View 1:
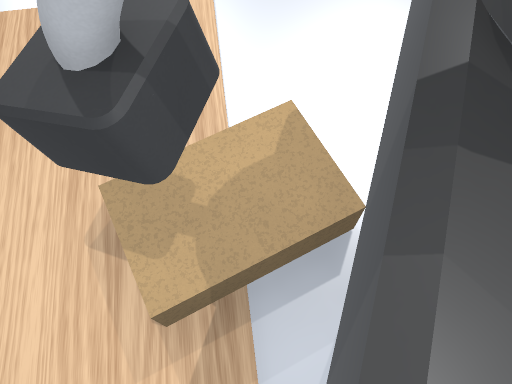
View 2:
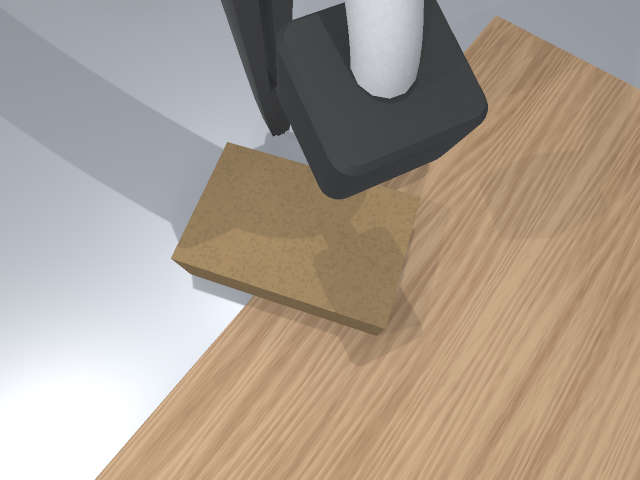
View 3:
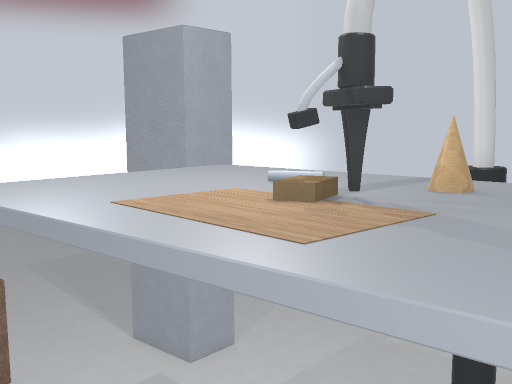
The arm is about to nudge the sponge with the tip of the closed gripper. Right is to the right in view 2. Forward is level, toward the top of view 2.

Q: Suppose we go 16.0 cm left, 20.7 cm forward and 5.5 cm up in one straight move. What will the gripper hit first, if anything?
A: The wooden cone
